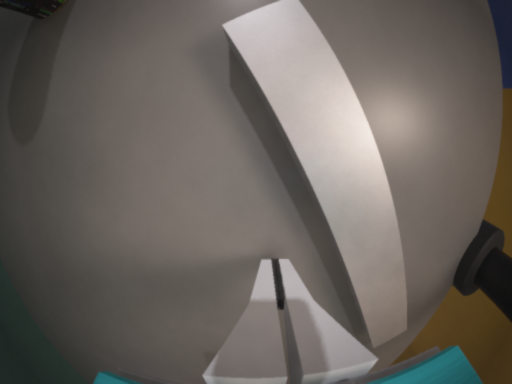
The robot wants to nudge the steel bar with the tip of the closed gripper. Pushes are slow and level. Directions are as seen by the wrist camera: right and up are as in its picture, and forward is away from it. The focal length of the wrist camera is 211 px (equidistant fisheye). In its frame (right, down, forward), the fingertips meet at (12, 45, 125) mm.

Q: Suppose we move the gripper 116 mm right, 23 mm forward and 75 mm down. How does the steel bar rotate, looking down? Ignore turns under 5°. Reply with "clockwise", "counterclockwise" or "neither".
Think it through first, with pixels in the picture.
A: The push goes from (274, 264) to (388, 317).
In the picture, it goes mostly right.
The center of mass is at (363, 234). Projected to the push's height, it's at (359, 230).
The push's line passes below the center of mass.
Pushing right, below the center of mass, turns it counterclockwise.
Answer: counterclockwise

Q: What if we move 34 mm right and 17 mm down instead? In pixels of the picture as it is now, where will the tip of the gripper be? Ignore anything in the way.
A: (324, 284)
